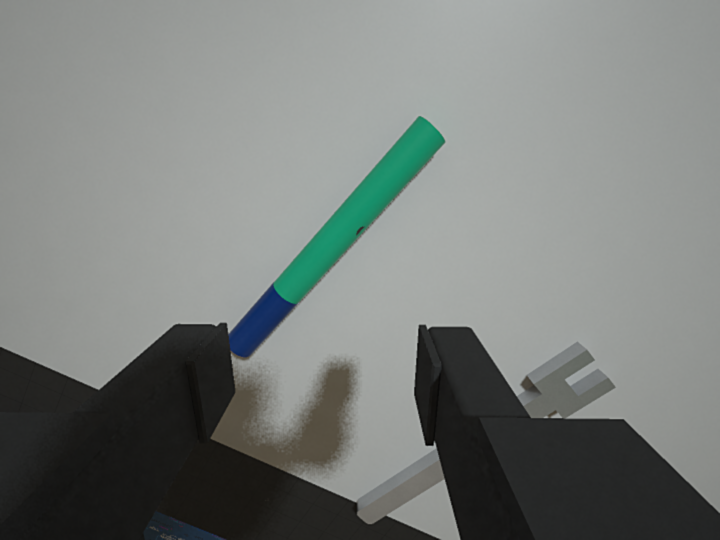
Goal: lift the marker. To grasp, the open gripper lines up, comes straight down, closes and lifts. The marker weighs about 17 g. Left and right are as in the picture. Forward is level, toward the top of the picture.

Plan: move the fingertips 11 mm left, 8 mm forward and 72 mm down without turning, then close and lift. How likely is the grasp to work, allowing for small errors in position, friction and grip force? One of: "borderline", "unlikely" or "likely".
borderline
